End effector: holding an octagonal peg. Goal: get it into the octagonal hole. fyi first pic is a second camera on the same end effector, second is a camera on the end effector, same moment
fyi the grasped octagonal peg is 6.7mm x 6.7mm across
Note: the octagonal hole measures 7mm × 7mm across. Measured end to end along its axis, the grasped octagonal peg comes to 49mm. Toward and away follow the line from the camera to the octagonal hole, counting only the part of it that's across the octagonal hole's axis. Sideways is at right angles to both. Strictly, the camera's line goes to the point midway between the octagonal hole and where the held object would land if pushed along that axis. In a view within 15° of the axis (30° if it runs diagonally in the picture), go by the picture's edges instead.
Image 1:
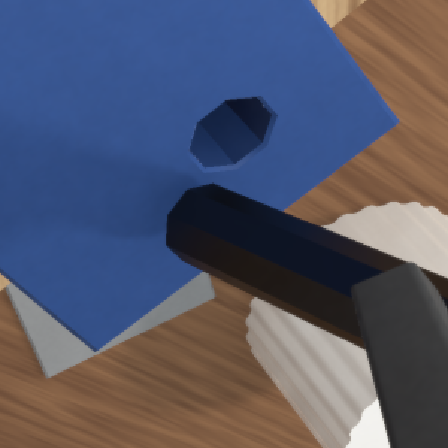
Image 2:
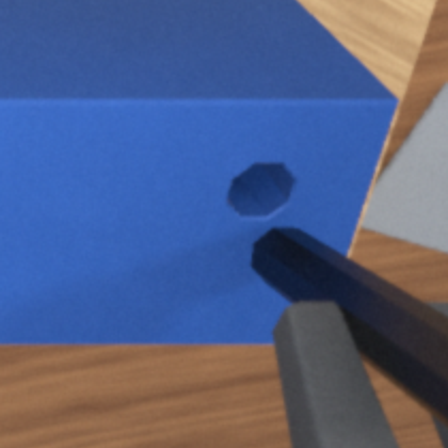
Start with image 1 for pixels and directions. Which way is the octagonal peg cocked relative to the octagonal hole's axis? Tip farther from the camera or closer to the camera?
farther

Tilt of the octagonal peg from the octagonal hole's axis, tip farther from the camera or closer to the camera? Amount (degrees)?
6° farther

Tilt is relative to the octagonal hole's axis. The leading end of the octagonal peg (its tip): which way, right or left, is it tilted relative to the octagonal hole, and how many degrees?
Left, 20°

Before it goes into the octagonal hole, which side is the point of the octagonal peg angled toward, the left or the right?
It's angled toward the left.

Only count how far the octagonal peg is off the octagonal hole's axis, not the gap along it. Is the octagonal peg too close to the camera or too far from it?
Too far

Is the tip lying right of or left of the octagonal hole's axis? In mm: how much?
6.9 mm left

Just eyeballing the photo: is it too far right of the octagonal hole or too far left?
It's too far left.
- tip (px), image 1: (195, 221)
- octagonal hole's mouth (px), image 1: (232, 135)
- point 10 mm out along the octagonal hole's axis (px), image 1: (293, 204)
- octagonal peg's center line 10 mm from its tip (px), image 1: (280, 259)
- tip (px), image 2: (281, 255)
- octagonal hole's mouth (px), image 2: (261, 192)
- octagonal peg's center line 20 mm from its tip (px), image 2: (350, 303)
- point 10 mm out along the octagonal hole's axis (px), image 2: (293, 240)
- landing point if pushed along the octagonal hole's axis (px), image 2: (273, 243)
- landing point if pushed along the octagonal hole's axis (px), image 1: (182, 204)

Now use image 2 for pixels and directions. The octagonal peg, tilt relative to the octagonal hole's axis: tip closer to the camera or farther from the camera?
farther

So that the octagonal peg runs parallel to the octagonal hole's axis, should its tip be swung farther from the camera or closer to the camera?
closer
